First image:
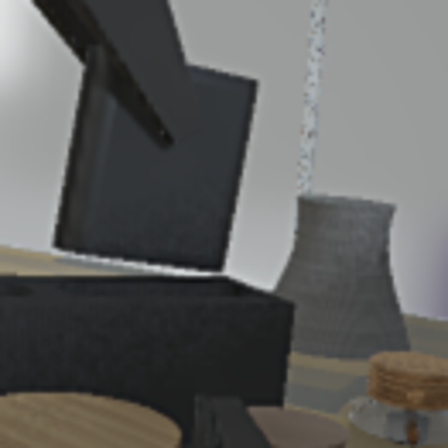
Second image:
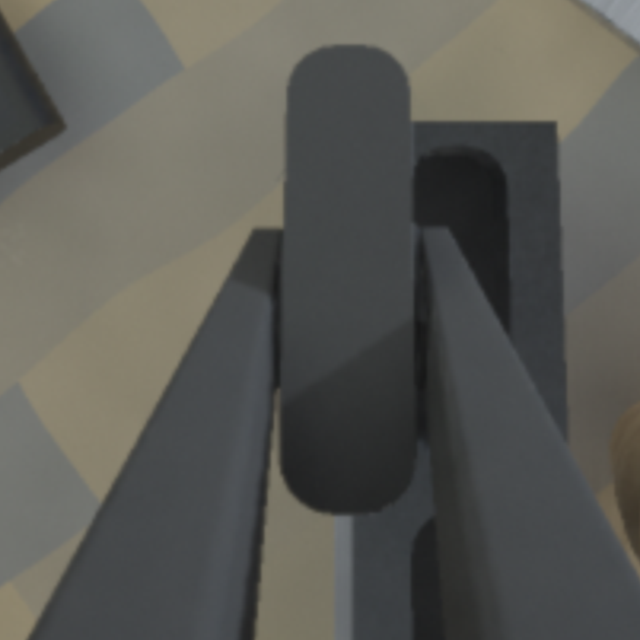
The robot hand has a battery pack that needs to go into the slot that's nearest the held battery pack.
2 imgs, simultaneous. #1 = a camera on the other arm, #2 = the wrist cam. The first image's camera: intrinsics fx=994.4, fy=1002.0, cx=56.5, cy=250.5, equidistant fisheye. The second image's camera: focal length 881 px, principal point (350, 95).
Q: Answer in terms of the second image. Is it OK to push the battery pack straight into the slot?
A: Not yet. Tilt the battery pack's tail end 7 degrees down in the image, pivoting on its leading end. Move the battery pack 2.0 cm right and 0.3 cm down in the image. Then slide it straight in.
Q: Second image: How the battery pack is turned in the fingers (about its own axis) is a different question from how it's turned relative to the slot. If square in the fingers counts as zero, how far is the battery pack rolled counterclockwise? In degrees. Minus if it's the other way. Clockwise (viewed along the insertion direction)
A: 0
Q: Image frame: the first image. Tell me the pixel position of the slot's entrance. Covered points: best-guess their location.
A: (157, 289)
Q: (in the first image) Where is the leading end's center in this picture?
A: (139, 260)
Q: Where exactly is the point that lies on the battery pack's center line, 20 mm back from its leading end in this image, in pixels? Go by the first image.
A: (151, 196)
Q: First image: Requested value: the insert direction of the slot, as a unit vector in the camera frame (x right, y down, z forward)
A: [-0.07, 0.99, 0.15]
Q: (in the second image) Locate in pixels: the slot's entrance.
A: (459, 300)
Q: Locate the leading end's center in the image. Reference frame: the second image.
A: (356, 288)
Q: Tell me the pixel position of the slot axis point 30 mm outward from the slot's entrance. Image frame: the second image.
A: (477, 315)
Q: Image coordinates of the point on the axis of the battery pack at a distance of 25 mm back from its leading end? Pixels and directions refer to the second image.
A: (353, 281)
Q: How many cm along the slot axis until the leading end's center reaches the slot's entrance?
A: 0.5 cm
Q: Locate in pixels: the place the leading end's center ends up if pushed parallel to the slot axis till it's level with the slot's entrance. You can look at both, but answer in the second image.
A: (357, 286)
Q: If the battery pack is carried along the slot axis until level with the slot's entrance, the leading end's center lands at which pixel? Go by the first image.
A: (138, 276)
